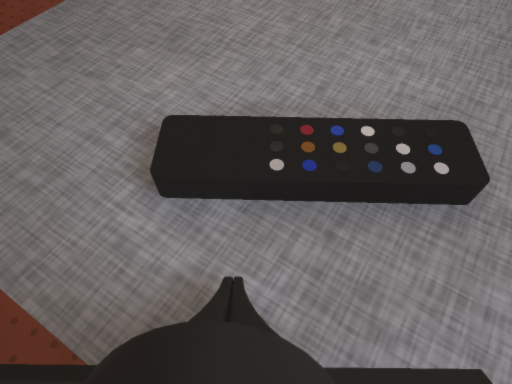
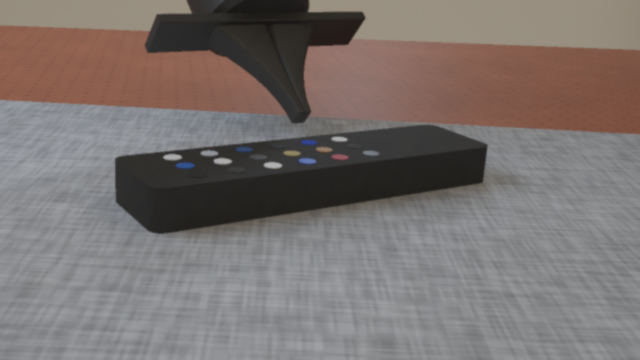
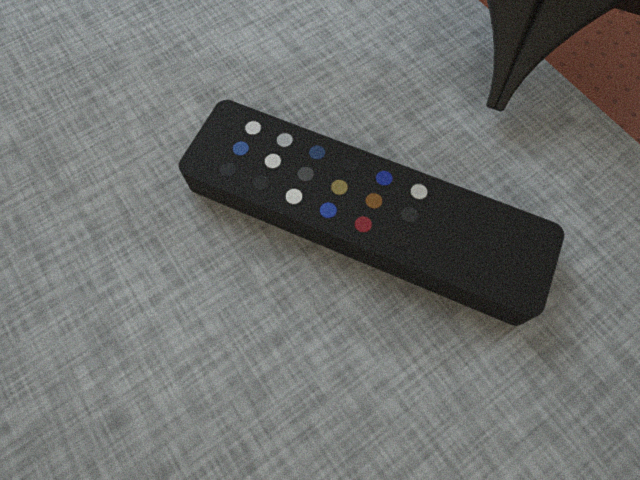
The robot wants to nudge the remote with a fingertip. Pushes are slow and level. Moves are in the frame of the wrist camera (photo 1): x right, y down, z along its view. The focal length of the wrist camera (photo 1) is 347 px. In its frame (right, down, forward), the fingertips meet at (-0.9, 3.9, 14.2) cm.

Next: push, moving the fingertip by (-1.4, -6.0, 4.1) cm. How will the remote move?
It slides, and turns clockwise by about 15° (seen from above).
